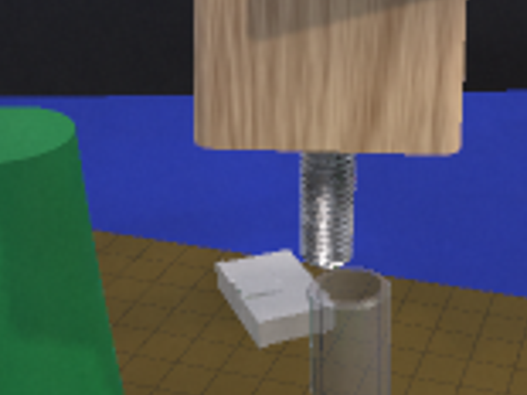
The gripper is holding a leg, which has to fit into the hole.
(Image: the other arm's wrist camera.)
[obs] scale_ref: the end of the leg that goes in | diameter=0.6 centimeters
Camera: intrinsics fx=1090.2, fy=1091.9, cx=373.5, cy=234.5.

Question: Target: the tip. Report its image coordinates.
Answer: (326, 254)
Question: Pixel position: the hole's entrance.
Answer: (349, 285)
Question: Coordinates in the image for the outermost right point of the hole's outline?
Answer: (380, 284)
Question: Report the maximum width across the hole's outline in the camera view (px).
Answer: 62
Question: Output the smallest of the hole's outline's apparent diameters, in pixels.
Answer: 31
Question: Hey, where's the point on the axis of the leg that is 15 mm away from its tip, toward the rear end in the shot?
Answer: (328, 139)
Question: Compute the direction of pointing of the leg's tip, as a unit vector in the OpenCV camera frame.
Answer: [-0.04, 0.82, 0.57]
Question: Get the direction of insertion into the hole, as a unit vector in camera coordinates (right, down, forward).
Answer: [0.00, 0.89, 0.46]
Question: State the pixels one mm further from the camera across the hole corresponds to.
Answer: 4.2
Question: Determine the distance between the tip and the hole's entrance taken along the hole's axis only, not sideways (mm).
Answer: 5.9
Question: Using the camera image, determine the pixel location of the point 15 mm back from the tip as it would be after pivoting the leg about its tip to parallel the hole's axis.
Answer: (323, 131)
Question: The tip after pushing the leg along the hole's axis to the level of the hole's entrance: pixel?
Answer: (327, 298)
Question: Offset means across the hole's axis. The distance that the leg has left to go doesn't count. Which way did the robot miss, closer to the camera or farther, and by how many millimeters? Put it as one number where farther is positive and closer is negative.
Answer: -3.0 mm
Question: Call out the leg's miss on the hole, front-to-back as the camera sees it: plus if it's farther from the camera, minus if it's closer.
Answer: -3.0 mm
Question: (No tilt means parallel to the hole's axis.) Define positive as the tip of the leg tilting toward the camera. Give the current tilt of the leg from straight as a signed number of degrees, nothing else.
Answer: -7.3
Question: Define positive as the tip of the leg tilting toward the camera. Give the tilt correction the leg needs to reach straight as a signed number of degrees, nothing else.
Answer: 7.3
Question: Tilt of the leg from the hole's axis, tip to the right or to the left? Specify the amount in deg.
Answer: 2.3 degrees left
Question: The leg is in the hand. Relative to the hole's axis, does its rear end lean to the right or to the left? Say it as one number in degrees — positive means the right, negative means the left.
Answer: 2.3
